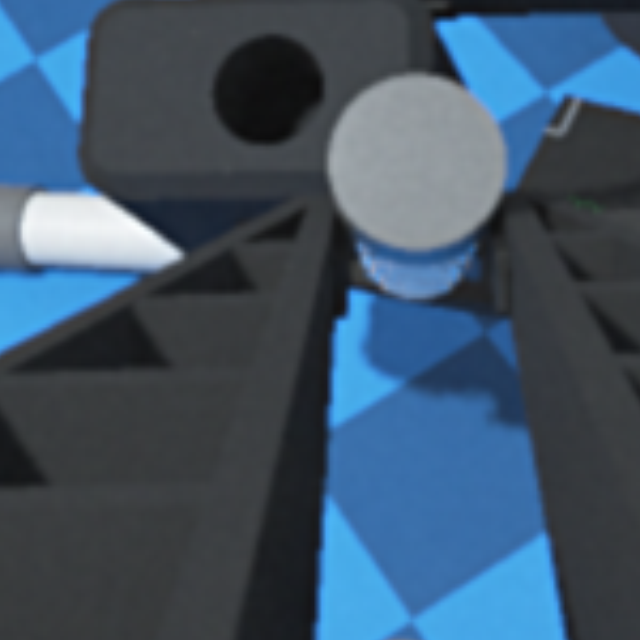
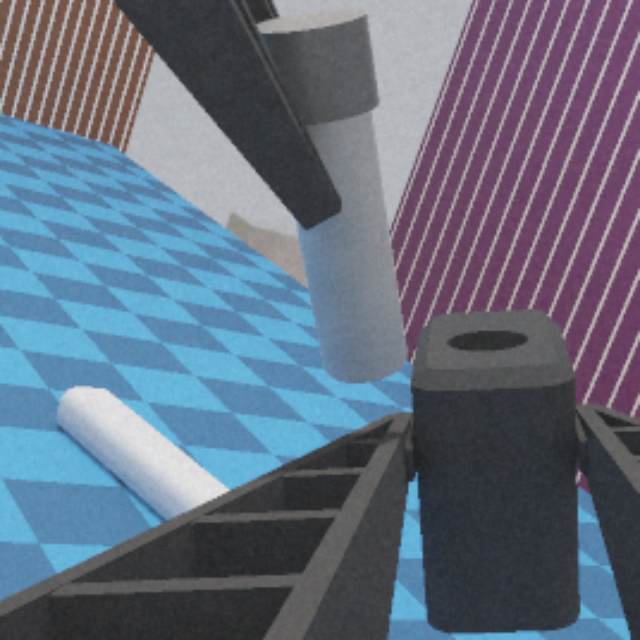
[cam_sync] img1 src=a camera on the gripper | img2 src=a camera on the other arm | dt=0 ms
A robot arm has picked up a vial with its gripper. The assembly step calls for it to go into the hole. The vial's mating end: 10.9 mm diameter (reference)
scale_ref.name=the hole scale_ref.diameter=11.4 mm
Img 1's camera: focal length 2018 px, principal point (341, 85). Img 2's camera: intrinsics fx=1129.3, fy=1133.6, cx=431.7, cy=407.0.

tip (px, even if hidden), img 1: (416, 242)
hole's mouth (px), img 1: (268, 89)
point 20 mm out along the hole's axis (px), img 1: (215, 28)
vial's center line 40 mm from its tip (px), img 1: (417, 166)
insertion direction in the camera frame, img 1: [0.20, 0.28, 0.94]
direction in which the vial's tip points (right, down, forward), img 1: [0.04, 0.22, 0.98]
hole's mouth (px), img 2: (487, 340)
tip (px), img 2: (366, 366)
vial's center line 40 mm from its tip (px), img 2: (311, 42)
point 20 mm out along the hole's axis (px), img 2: (480, 196)
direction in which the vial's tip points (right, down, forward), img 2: [0.12, 0.88, 0.46]
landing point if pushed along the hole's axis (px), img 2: (367, 377)
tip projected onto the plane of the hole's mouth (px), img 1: (419, 245)

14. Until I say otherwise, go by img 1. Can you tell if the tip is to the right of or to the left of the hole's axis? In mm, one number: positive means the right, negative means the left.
14.9

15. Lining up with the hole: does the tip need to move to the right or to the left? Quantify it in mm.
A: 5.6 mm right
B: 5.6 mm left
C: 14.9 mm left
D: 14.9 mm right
C

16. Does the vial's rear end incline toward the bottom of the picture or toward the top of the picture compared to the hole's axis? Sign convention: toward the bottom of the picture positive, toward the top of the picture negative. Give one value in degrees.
4

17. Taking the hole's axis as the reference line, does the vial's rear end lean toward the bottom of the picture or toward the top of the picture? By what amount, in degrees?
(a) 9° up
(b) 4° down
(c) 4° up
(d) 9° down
b

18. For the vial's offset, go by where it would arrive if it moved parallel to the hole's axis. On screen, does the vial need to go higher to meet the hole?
Yes

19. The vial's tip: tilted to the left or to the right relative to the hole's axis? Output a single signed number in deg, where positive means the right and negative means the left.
-10

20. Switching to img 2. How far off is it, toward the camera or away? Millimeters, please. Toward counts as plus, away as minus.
+14.8 mm
